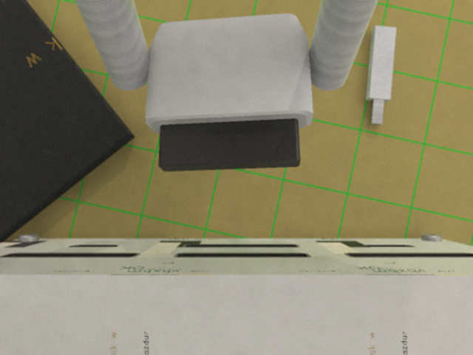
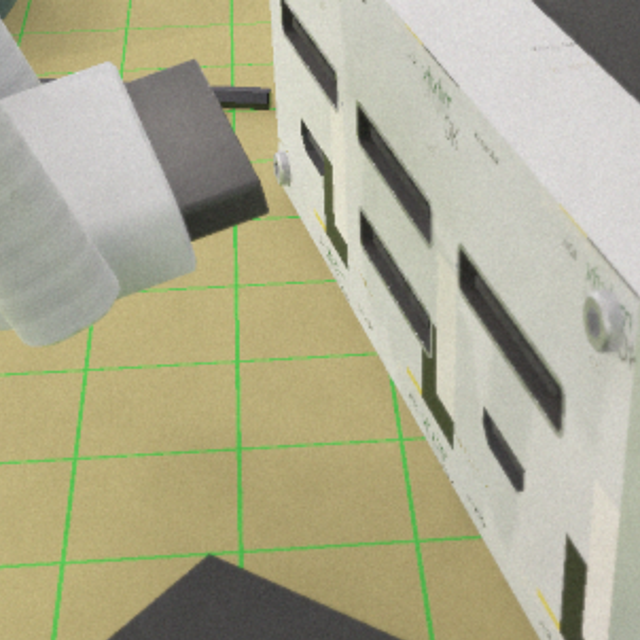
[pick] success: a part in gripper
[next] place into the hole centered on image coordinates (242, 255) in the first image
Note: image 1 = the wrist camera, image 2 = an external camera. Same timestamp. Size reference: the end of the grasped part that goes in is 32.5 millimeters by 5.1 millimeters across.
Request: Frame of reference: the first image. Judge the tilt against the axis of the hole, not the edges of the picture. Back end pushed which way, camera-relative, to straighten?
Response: Toward the camera.
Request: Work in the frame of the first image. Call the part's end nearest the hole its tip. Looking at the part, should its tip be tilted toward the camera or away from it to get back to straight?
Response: away
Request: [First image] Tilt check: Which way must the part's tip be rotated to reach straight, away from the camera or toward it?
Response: The tip must be rotated 12° away from the camera.
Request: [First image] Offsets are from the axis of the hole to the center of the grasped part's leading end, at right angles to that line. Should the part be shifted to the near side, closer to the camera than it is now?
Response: No
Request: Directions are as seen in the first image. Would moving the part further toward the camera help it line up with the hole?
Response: No
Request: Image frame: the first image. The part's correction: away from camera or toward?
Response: Away from the camera.
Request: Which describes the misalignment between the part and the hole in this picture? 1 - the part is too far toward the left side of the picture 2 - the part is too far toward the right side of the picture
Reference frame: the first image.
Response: 1
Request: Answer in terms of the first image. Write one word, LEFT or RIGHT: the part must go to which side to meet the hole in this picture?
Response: RIGHT
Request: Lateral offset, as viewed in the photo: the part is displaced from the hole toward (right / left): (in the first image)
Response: Left
